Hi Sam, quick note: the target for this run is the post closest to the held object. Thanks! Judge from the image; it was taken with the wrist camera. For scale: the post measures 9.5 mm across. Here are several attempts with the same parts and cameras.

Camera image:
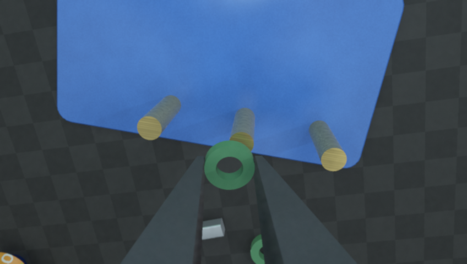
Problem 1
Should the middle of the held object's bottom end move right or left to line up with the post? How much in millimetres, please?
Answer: Right, 3 mm
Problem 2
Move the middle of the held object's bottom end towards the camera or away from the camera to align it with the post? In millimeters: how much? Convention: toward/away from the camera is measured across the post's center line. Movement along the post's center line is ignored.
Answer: Towards, 7 mm
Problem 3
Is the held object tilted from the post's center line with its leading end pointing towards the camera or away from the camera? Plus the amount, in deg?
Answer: Towards, 6°
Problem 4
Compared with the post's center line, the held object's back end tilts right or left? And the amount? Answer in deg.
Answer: Right, 7°

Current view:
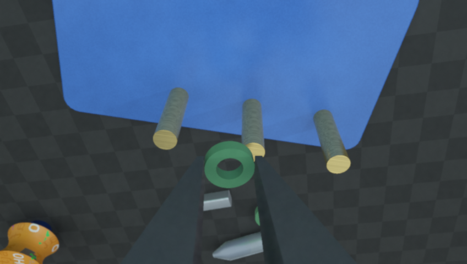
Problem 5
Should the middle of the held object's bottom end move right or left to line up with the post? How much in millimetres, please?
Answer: Right, 9 mm
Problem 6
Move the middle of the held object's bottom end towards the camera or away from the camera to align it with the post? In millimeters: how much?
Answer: Away, 2 mm
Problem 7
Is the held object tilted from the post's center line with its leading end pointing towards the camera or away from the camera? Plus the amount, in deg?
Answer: 0°
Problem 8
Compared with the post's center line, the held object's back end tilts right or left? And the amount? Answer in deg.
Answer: Right, 6°

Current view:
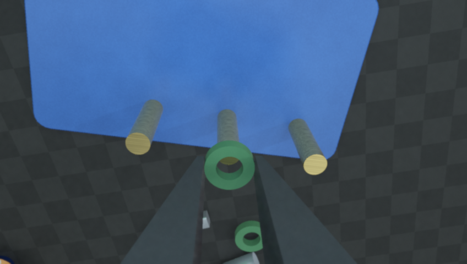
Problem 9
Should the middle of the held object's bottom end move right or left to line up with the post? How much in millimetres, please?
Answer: 0 mm
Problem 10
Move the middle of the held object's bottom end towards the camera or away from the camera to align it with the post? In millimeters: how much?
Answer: 0 mm
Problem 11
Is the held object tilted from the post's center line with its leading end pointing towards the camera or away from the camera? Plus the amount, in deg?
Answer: 0°
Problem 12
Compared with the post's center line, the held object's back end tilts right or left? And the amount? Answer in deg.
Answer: 0°
